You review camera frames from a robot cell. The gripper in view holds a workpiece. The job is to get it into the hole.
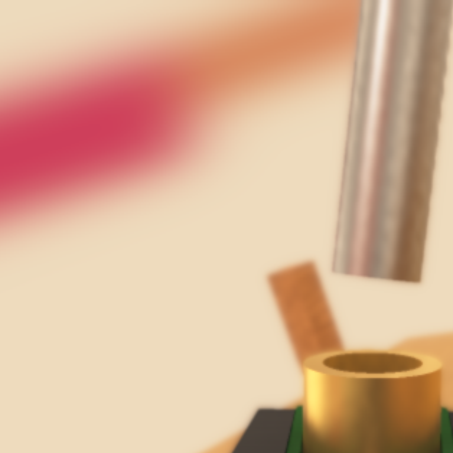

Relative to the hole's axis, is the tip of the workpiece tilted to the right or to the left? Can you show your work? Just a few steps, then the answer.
Tip at [376, 278]
20 mm back along its center line: [398, 86]
If it were straight, that would be at [378, 82]
The difference has a component of 19.9 px to the right
At about 9.67 px/mm, that's 19.9 / 9.67 = 2.1 mm
Its rear end leans asin(2.1 / 20) = 6° that way, so its tip points to the left
Answer: Left
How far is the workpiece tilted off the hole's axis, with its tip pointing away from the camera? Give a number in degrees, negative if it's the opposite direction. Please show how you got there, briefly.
If it were straight, the workpiece would be seen about 84° from end-on
It's seen about 89° from end-on
Its rear end leans 89 - 84 = 5° further from the camera, so its tip points nearer to the camera
Answer: -5
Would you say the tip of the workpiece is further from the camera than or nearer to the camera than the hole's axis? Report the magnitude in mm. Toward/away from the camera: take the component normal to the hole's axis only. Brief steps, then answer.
Tip at [376, 278], hole at [372, 362]
Gap along the axis ≈ 8.4 mm
Pushed straight in, it lands at [375, 354]
Its miss has a component of 7.4 px further from the camera
Scale that way ≈ 1.9 px/mm
Offset = 7.4 / 1.9 = 3.9 mm
Answer: 3.9 mm further
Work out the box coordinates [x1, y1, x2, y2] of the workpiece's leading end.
[330, 273, 420, 283]
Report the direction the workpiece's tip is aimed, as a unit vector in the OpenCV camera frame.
[-0.12, 0.98, 0.14]
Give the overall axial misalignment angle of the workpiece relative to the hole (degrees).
8
